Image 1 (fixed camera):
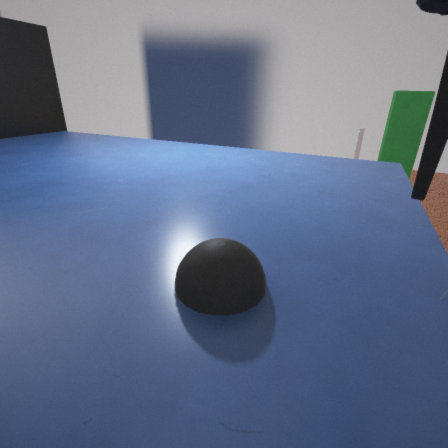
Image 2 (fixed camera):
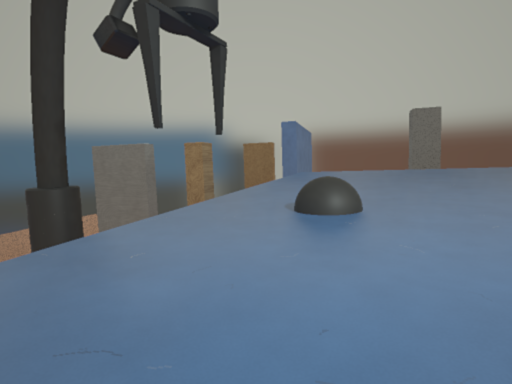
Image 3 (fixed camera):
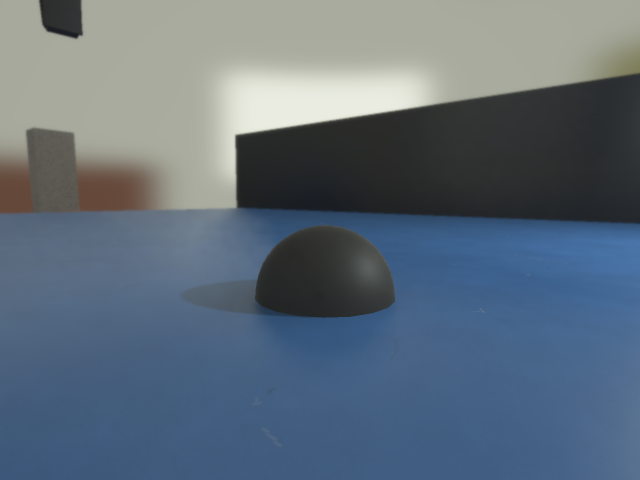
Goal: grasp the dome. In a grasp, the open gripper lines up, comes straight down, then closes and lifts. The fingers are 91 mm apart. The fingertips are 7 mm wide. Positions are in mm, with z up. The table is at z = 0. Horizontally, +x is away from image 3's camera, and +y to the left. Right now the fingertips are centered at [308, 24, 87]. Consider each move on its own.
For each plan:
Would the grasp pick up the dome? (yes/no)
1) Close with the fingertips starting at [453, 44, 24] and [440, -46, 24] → no
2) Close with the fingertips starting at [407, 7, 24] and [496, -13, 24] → no
